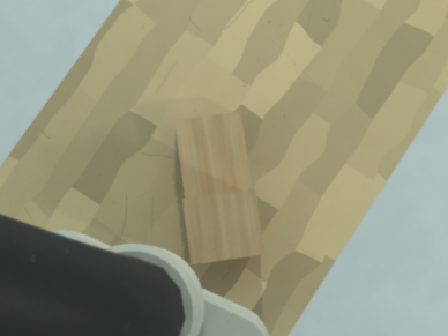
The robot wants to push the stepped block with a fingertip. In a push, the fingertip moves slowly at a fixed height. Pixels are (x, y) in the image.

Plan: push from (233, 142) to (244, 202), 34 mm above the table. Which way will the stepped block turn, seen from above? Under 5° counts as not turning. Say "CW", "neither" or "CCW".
CW
